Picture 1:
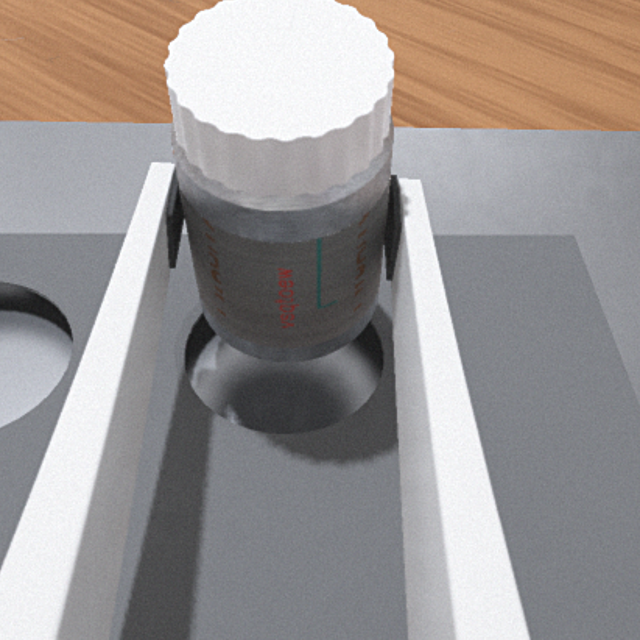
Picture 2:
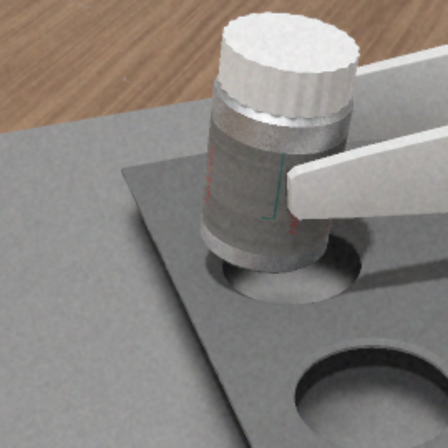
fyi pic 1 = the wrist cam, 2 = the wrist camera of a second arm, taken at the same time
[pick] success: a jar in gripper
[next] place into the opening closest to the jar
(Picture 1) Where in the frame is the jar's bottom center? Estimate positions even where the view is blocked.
(289, 291)

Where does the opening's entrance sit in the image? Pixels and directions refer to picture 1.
(285, 348)

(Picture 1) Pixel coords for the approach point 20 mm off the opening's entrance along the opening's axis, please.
(287, 279)

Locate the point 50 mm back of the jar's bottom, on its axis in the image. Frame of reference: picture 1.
(282, 109)

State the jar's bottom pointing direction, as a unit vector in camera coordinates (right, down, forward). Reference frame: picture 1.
[-0.03, 0.61, 0.79]

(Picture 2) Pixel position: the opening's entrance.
(291, 260)

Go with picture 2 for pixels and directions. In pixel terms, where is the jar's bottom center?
(263, 240)

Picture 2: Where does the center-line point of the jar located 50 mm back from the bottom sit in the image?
(286, 78)

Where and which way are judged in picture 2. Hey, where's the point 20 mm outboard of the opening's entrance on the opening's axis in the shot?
(290, 201)

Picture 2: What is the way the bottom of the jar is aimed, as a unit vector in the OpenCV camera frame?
[-0.14, 0.74, 0.65]

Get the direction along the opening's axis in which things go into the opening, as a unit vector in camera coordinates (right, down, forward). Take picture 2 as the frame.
[0.01, 0.75, 0.66]

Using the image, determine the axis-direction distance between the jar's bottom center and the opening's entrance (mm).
8.3 mm

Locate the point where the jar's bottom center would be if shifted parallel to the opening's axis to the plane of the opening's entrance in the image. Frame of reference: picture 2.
(263, 264)

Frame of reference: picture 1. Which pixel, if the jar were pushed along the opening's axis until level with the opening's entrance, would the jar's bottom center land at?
(288, 318)

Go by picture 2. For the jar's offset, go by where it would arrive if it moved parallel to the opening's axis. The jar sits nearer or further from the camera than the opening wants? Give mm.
Nearer, 1.7 mm.

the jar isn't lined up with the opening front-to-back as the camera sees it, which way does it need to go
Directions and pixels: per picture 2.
back, away from the camera

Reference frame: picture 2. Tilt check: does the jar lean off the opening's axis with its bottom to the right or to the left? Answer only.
left

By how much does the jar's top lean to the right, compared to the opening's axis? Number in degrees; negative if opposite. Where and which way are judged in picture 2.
+9

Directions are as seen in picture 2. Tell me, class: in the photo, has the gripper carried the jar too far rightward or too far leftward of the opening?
It has carried it too far leftward.
